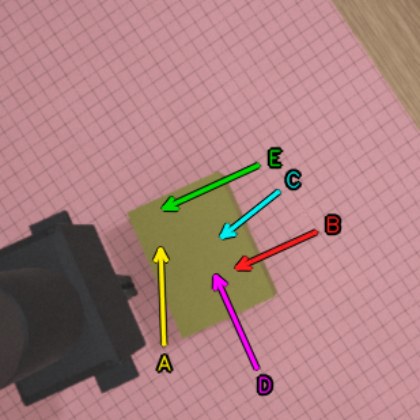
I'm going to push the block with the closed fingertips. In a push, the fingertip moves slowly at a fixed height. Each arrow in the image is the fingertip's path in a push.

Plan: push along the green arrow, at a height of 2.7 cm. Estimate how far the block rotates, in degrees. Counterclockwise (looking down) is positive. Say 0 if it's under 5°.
37
